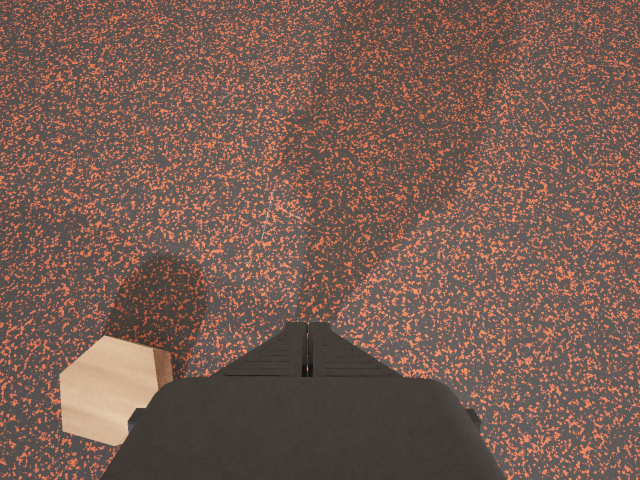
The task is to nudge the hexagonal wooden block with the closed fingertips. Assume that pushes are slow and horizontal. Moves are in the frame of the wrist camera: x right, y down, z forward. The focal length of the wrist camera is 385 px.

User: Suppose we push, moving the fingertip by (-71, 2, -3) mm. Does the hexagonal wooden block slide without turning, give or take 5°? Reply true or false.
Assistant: false

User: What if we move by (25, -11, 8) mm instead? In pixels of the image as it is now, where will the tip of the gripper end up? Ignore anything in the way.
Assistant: (370, 303)

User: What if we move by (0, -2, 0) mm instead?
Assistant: (307, 330)
